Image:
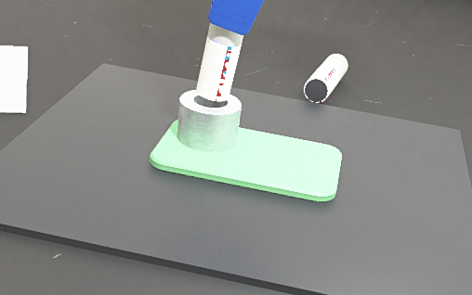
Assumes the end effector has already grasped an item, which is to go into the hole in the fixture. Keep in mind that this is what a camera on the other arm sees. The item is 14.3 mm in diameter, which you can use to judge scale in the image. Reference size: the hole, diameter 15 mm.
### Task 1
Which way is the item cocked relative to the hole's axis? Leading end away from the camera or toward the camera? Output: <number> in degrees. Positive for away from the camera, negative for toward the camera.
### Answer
0

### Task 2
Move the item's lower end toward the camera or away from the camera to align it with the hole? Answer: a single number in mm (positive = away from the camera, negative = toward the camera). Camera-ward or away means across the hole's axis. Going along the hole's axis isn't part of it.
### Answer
0.1

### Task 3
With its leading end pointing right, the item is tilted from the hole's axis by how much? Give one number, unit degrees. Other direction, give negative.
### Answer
-7

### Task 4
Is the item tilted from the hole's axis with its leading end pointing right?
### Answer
no

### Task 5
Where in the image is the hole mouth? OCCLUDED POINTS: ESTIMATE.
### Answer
(210, 100)

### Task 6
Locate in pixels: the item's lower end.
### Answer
(212, 94)

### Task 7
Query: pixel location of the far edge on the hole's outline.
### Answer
(211, 94)

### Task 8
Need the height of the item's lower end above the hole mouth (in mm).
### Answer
2.8 mm

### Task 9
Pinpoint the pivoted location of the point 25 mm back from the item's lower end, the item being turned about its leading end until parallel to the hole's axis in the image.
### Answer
(218, 36)

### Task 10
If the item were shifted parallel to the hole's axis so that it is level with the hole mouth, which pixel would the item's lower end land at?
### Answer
(211, 101)
